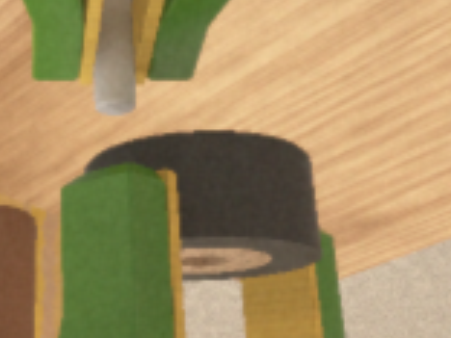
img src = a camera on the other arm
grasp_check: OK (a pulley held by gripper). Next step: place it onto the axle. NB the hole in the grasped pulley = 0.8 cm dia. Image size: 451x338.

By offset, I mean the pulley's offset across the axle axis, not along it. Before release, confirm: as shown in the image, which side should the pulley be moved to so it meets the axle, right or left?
Left
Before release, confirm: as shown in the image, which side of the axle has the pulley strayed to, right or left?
Right
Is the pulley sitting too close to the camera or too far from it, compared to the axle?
Too close
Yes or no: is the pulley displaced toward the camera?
Yes
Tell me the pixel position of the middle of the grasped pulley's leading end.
(195, 163)
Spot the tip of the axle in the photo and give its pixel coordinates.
(115, 109)
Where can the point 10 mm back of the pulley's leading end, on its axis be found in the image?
(199, 229)
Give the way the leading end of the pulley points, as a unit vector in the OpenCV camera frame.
[0.00, -0.92, 0.38]
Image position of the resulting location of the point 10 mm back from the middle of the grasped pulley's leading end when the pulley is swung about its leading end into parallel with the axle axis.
(199, 229)
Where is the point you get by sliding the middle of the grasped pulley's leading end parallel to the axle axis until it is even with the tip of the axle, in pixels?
(190, 101)
